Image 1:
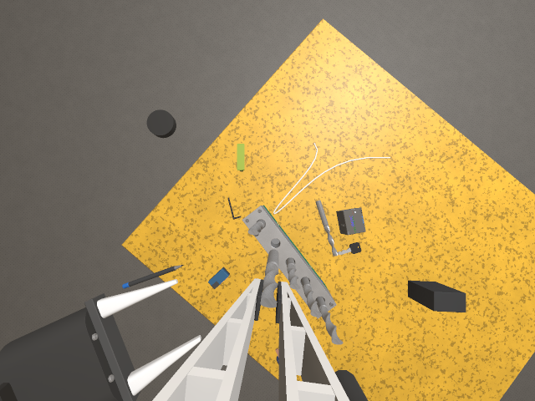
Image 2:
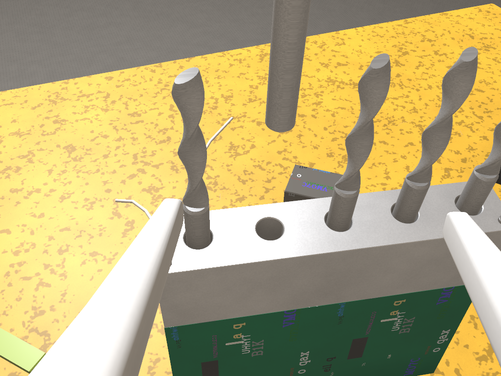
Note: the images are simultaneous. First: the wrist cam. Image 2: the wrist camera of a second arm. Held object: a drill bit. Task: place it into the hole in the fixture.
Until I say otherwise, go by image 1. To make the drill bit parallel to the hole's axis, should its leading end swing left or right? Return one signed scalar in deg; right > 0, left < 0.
0
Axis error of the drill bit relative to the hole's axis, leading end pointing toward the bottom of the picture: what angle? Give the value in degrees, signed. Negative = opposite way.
0
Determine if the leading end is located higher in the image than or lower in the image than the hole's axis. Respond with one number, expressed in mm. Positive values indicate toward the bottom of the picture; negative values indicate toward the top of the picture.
0
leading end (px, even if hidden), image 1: (273,254)
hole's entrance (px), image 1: (275,243)
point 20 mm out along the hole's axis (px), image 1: (275,246)
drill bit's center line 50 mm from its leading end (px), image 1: (272,266)
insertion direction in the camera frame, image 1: [0.04, 0.00, 1.00]
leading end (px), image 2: (279,124)
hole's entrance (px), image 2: (269,228)
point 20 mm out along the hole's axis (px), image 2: (272,201)
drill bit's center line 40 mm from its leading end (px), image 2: (289,30)
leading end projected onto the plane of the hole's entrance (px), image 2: (269,230)
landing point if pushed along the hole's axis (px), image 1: (274,243)
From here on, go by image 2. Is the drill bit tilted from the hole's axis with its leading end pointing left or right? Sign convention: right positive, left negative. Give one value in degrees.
0
